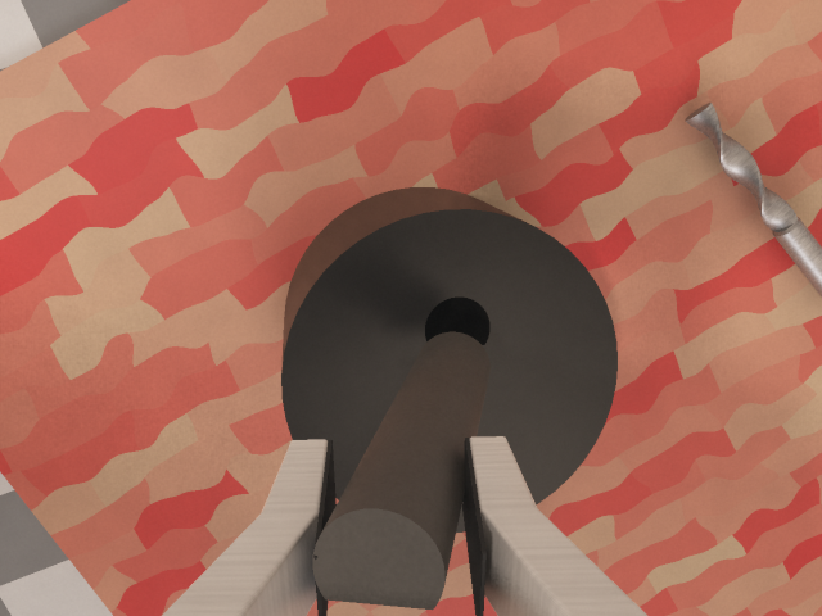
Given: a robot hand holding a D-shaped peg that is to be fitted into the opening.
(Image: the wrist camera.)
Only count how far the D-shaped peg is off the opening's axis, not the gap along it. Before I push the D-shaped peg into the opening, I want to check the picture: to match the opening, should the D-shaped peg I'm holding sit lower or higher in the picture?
higher
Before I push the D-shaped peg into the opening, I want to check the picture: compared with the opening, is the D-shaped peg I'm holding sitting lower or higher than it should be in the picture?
lower
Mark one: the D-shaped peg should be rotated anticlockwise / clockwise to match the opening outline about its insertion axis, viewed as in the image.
anticlockwise
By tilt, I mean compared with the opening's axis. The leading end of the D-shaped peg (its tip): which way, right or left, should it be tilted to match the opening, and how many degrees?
Left, 17.9°
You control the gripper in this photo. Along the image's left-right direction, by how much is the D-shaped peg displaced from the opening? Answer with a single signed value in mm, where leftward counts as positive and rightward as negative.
+5.2 mm
